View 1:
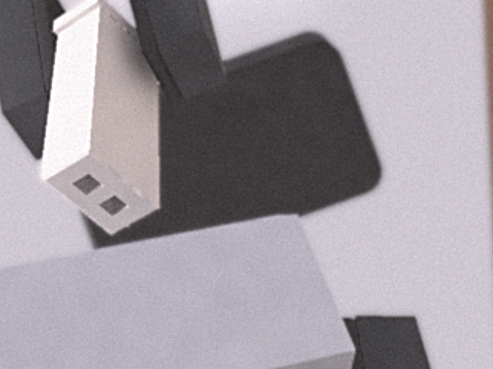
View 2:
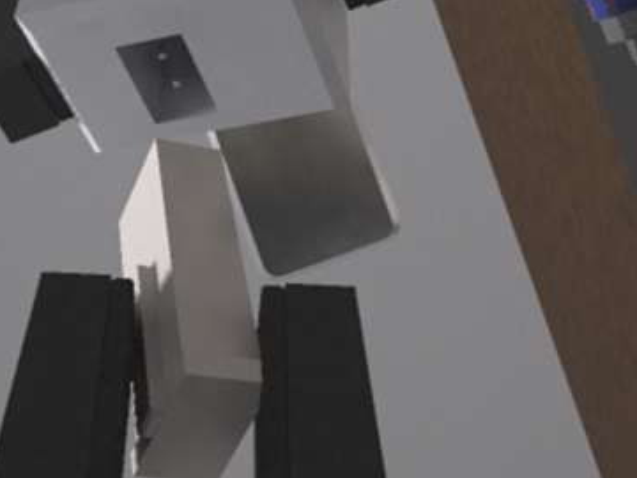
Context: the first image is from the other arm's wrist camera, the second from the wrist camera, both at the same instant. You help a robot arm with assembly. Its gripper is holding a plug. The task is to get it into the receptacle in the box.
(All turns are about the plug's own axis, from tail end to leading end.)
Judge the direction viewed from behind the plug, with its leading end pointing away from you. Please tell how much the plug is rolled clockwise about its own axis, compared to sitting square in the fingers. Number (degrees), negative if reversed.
18

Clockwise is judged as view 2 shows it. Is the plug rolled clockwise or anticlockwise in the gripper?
clockwise

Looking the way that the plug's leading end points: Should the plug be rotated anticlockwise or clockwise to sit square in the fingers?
anticlockwise

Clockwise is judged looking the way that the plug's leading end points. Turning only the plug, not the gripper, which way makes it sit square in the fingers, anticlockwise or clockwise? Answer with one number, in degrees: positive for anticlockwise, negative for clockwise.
18
